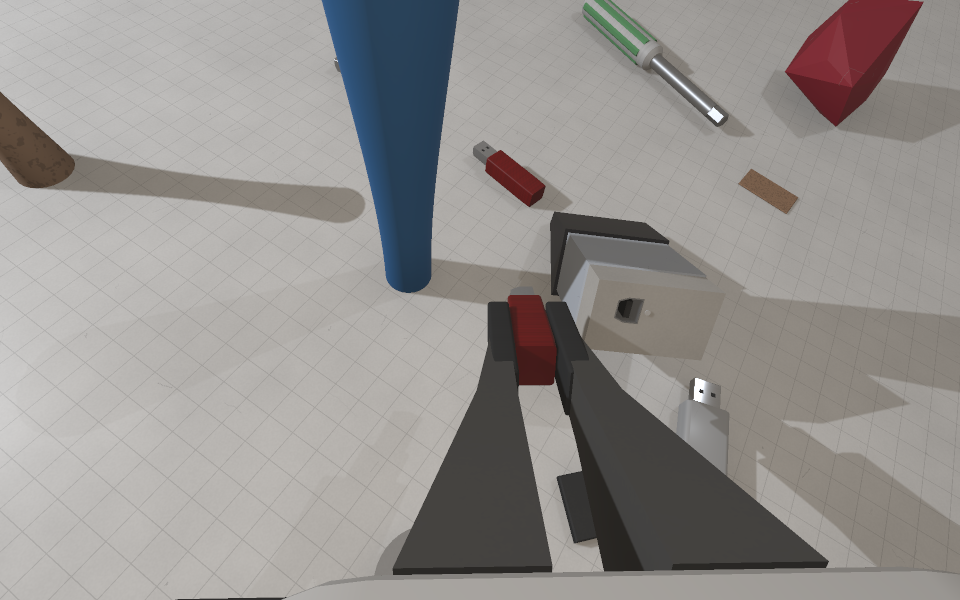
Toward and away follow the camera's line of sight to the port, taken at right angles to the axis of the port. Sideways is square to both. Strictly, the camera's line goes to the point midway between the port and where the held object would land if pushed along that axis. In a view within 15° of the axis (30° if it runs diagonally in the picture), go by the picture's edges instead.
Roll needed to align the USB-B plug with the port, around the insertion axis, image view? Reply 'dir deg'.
cw 7
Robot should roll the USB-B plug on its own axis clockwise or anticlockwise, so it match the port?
clockwise
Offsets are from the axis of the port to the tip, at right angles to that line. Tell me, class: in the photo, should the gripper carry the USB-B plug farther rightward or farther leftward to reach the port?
It should carry it farther rightward.
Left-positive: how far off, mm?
30.9 mm
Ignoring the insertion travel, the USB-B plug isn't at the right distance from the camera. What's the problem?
It's too close to the camera.
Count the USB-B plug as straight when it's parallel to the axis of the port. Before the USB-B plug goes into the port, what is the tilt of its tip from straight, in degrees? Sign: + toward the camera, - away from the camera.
-2°
